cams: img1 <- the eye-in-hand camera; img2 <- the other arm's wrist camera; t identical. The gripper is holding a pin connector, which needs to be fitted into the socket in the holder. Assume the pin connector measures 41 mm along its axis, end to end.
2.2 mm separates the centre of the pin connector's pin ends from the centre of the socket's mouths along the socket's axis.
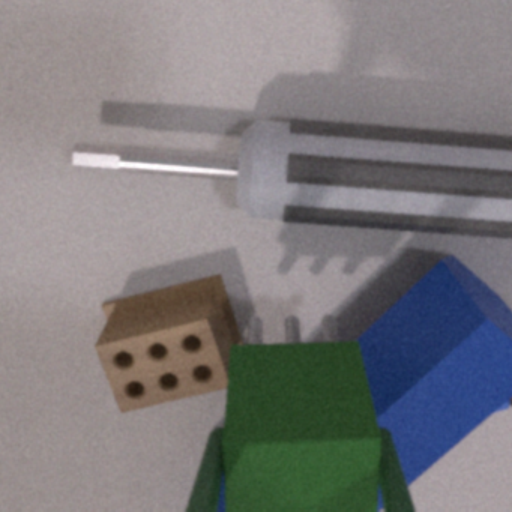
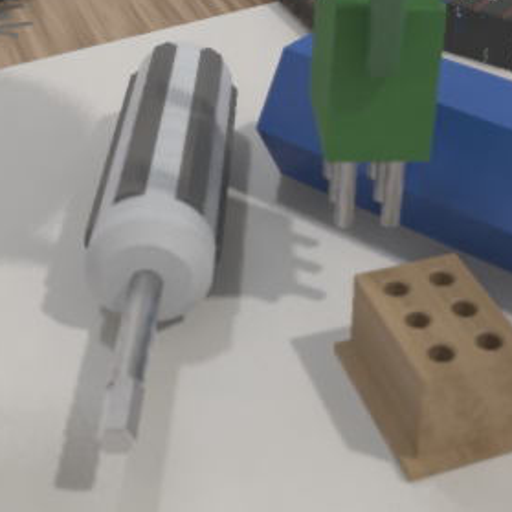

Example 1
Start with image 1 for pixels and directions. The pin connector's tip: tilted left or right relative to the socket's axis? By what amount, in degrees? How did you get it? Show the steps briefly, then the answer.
Tip at (292, 337)
30 mm back along its center line: (298, 436)
If it were straight, that would be at (292, 432)
The difference has a component of 6.6 px right
At about 5.65 px/mm, that's 6.6 / 5.65 = 1.2 mm
Its tail end leans asin(1.2 / 30) = 2° that way, so its tip points left
=> Left, 2 degrees
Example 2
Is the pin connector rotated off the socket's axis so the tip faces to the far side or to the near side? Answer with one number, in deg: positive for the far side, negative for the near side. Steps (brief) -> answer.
If it were straight, the pin connector would be seen about 32° from end-on
It's seen about 34° from end-on
Its tail end leans 34 - 32 = 2° to the far side, so its tip points to the near side
=> -2
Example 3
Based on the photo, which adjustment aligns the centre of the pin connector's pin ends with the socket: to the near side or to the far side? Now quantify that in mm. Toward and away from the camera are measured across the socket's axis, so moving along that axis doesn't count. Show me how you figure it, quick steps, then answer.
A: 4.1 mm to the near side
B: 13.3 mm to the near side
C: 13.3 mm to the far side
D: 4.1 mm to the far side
Image 1: tip at (292, 337), socket at (163, 367)
Image 2: tip at (359, 198), socket at (440, 312)
Let g be the gap along the axis, d the offset away from image 1's camera, and s the offset to the right in image 1
s ≈ 27.2 mm
In image 1 it looks -12.6 mm out along the axis: 0.59 g + 0.8 d - 0.12 s = -12.6
In image 2 it looks 17.7 mm out along the axis: 0.78 g + 0.07 d + 0.62 s = 17.7
Solving: g = 2.3 mm, d = -13.3 mm
=> C
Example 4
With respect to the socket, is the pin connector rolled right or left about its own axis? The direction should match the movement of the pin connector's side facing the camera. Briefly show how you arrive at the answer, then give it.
Across its tip, its midline runs from (250, 338) to (333, 336)
Matched to the socket, that would run from (252, 347) to (332, 327)
So it's rolled about 15° right
=> Right
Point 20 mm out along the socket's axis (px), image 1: (144, 428)
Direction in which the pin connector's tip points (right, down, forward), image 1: [-0.05, -0.31, 0.95]
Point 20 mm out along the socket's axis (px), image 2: (452, 203)
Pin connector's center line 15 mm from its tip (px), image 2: (366, 122)
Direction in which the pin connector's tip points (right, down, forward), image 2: [-0.08, 0.91, 0.41]
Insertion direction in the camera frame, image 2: [-0.06, 0.89, 0.45]
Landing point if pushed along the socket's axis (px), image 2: (359, 208)
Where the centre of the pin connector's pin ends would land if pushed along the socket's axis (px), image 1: (292, 332)
